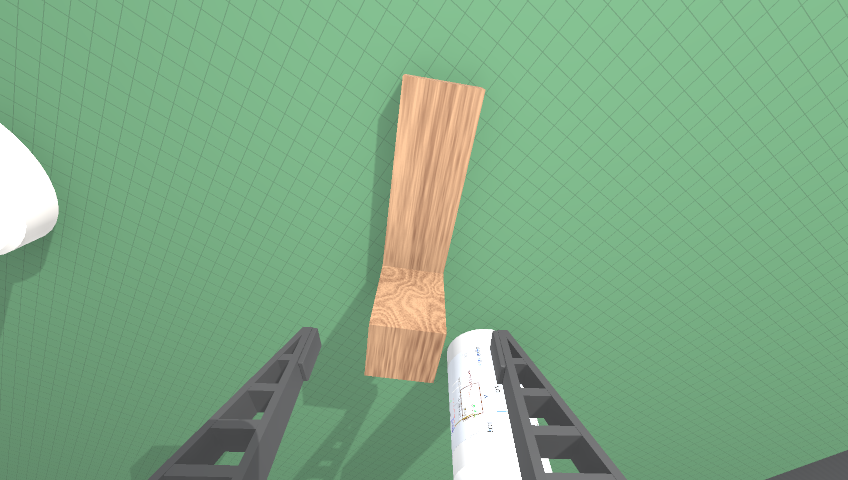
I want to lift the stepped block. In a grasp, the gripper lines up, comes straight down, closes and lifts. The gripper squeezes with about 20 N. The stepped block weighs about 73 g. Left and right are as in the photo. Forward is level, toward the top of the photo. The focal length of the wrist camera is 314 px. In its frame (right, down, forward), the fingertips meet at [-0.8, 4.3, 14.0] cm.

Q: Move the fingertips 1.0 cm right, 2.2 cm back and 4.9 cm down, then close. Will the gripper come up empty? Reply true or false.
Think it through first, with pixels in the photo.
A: Open fingertips: [365, 299] and [489, 301]
Their height above the table: 1.6 cm
Way in: clear.
The fingers overlap it by 4.3 cm from their tips.
Width at the pads: 3.6 cm
Once gripped, the pads press on it head-on.
Weight: about 73 g
Center of mass: [413, 270], 2.7 cm horizontally from the middle of where it's gripped
The pads can hold that.
Answer: false

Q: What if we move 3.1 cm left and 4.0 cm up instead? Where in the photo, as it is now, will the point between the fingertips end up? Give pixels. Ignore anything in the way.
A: [303, 429]

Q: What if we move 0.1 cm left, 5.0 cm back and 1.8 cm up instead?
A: [404, 441]

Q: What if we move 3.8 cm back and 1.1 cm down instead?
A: [409, 372]

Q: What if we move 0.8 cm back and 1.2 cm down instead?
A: [407, 329]

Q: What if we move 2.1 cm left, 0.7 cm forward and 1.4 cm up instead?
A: [348, 350]

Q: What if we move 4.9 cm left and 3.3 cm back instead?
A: [308, 382]

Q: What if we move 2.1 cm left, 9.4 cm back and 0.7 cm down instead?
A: [376, 436]

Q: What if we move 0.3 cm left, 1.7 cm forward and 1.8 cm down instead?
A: [399, 281]
